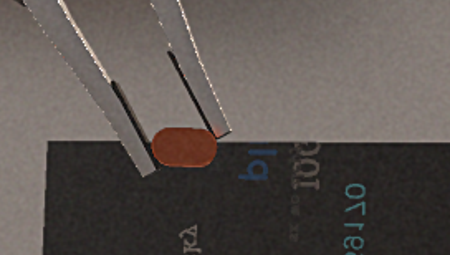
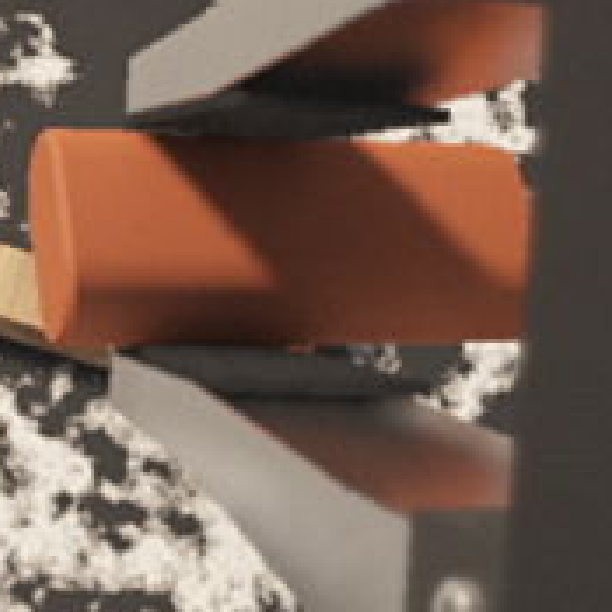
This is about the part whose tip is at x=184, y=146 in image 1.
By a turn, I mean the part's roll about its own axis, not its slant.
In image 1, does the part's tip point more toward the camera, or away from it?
Toward
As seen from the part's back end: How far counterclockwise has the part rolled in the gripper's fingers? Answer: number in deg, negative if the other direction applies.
30
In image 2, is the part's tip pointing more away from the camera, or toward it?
Away
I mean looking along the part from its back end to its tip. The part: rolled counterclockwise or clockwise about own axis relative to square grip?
Counterclockwise
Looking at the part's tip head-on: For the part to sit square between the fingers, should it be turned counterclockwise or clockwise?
Counterclockwise
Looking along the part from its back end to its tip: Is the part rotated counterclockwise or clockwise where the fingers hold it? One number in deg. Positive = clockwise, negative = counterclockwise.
-30
